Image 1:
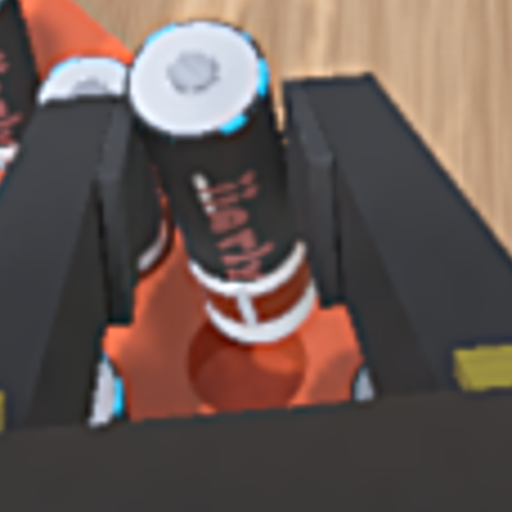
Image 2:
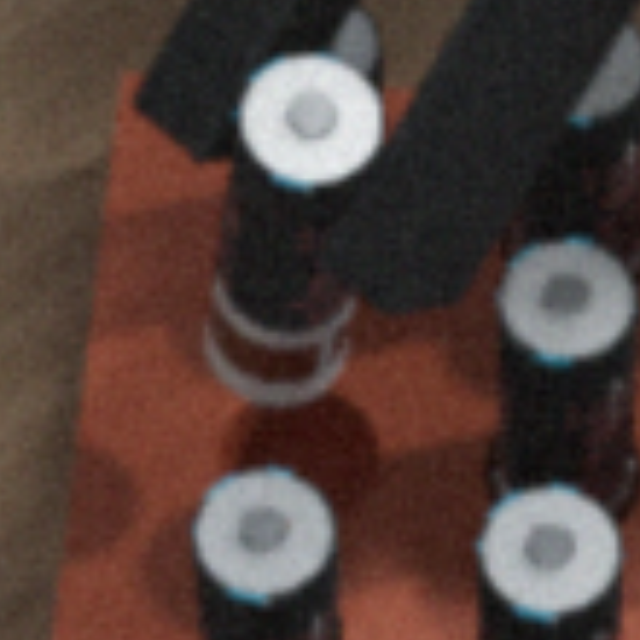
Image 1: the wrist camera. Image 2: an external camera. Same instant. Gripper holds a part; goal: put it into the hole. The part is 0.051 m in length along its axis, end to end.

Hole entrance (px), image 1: [246, 361]
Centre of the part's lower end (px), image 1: [261, 289]
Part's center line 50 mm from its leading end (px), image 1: [194, 76]
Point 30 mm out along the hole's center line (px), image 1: [241, 262]
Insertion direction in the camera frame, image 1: [0.00, 0.61, 0.79]
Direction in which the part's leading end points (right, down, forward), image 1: [0.12, 0.59, 0.80]
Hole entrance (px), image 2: [299, 457]
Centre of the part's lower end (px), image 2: [275, 343]
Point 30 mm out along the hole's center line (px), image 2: [291, 315]
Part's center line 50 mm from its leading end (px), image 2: [311, 118]
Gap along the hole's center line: 22 mm
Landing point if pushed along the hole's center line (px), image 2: [282, 444]
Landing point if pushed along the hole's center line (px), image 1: [263, 358]
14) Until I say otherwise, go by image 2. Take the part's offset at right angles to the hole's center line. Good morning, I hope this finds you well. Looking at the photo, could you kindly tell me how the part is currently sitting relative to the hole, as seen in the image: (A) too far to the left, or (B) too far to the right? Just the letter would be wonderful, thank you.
A
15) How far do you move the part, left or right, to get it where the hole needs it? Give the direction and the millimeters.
2 mm right
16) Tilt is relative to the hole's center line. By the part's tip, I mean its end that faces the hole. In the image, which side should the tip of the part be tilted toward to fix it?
Right
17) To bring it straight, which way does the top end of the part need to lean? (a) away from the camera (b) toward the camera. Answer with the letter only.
a
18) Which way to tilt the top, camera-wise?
Away from the camera.
